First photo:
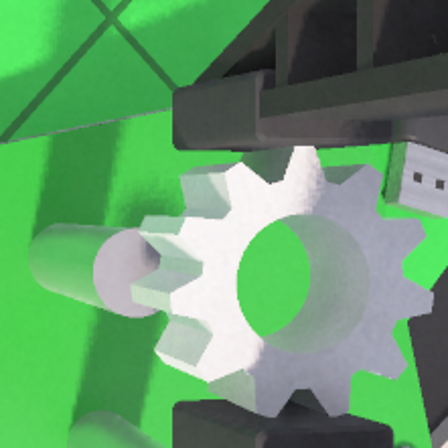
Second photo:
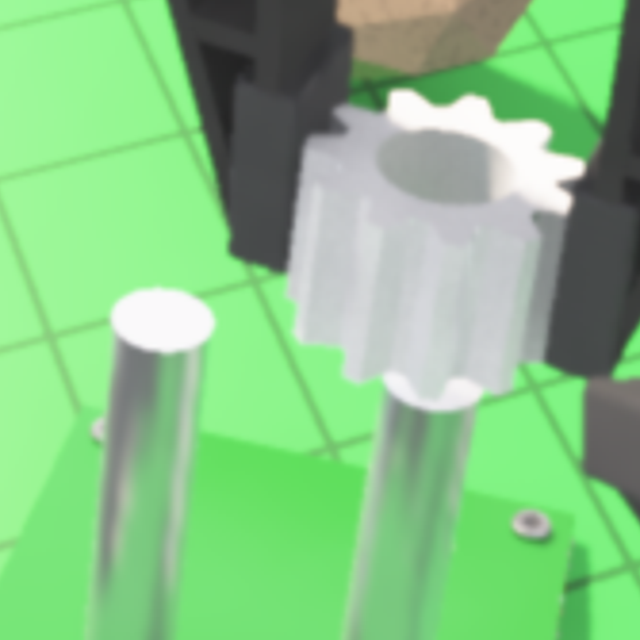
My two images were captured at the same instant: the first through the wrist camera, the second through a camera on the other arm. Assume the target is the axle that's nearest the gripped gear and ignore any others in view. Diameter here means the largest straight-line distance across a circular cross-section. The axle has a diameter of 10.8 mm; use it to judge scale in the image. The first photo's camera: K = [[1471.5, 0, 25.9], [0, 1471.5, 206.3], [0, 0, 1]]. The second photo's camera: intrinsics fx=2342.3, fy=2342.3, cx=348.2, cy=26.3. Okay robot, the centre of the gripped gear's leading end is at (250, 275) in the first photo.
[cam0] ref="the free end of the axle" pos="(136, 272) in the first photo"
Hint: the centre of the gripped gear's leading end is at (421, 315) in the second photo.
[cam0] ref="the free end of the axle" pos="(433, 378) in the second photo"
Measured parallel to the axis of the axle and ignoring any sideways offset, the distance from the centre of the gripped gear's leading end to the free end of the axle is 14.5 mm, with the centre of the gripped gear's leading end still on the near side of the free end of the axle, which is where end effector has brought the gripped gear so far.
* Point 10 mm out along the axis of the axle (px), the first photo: (156, 276)
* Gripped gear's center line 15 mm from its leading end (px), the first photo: (294, 282)
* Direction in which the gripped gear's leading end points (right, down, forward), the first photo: [-0.15, 0.00, 0.99]
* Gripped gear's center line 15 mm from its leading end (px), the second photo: (442, 190)
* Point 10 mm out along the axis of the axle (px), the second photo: (446, 301)
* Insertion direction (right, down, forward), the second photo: [-0.12, 0.87, 0.48]
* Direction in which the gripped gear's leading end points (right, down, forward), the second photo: [-0.12, 0.87, 0.48]
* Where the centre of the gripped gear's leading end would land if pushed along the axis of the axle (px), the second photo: (402, 429)
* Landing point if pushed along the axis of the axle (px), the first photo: (214, 269)

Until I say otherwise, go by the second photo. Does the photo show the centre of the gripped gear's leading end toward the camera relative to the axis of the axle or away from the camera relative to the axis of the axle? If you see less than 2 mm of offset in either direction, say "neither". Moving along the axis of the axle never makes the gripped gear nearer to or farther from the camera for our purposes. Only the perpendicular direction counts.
Toward

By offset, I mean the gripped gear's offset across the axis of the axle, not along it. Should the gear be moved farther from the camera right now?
Yes

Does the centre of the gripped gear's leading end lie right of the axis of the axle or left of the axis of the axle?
Left

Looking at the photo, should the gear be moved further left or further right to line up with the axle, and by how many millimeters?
Further right, 2.3 mm
